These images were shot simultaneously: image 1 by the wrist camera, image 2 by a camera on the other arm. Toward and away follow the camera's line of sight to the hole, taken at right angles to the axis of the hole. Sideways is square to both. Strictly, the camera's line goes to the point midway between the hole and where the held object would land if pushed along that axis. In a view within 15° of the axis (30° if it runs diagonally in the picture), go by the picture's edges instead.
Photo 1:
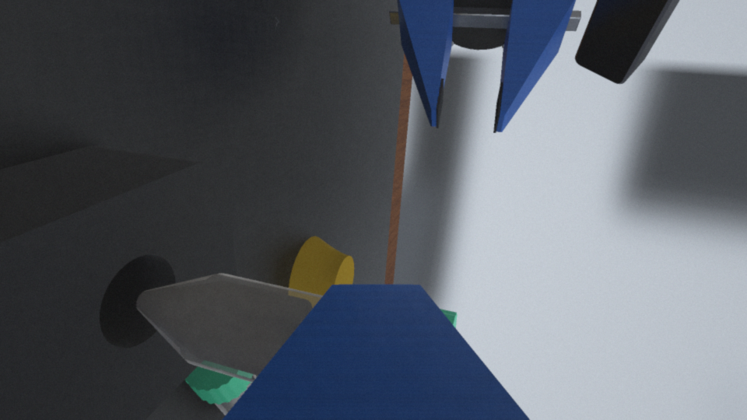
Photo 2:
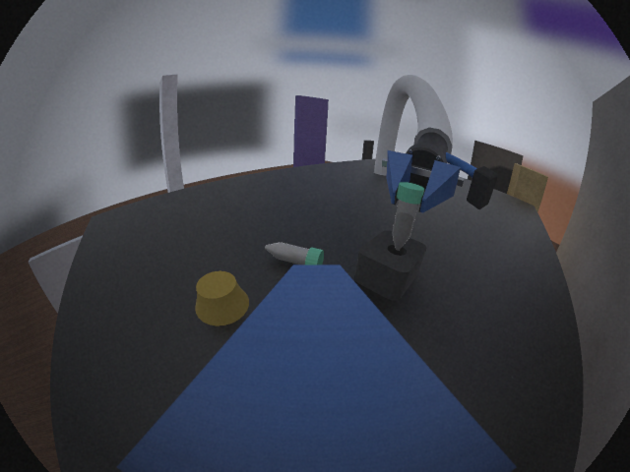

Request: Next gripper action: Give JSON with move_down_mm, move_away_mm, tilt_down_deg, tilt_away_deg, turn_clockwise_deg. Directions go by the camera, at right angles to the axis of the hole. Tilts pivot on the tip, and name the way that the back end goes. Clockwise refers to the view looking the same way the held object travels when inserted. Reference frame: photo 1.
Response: {"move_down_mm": 0.1, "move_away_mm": 0.1, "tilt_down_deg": 0, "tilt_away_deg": 0, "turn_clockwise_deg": 0}
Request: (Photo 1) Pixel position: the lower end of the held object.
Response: [145, 300]
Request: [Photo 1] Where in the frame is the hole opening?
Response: [141, 300]
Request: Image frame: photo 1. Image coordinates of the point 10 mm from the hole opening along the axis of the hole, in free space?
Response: [176, 309]
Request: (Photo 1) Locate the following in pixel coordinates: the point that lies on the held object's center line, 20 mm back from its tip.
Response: [218, 319]
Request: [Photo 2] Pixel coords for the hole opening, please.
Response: [397, 249]
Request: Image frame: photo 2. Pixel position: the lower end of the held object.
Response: [397, 249]
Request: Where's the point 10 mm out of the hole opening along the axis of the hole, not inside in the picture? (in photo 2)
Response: [399, 241]
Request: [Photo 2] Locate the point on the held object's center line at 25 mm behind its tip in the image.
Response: [402, 228]
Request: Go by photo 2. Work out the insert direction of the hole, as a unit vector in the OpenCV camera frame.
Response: [-0.05, 0.88, 0.47]
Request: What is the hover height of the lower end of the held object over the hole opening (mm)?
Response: 1.0
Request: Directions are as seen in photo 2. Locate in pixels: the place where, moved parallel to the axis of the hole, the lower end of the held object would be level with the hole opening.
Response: [397, 249]
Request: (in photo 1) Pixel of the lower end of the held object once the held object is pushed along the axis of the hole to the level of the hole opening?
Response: [141, 300]
